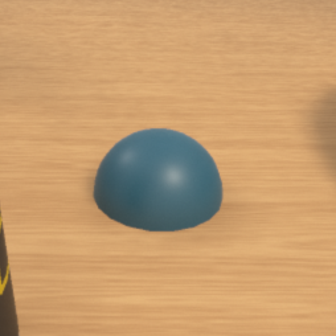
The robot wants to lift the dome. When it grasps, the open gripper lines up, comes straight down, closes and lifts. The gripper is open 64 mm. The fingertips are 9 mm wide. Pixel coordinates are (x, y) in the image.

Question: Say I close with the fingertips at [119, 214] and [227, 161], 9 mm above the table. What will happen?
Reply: It's held firmly, and lifts cleanly.
